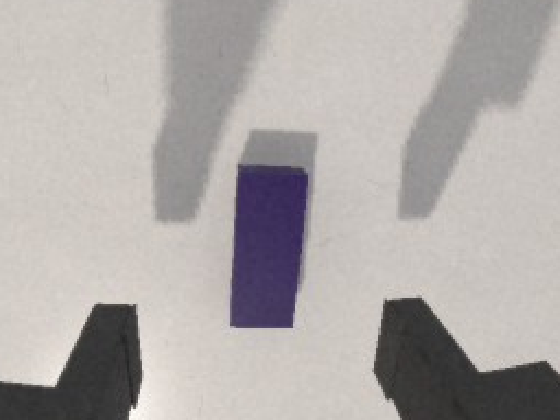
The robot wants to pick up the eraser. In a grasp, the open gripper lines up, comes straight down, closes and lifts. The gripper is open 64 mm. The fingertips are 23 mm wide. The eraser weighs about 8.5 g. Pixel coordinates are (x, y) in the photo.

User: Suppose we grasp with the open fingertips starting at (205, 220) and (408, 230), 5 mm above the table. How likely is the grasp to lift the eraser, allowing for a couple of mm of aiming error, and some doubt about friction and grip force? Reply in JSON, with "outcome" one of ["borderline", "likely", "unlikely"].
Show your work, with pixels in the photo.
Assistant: Way in: clear.
The fingers overlap it by 5 mm from their tips.
Width at the pads: 22 mm
Once gripped, the pads press on it head-on.
Weight: about 8.5 g
Center of mass: (266, 249), 8 mm horizontally from the middle of where it's gripped
The pads can hold that.
Answer: {"outcome": "likely"}
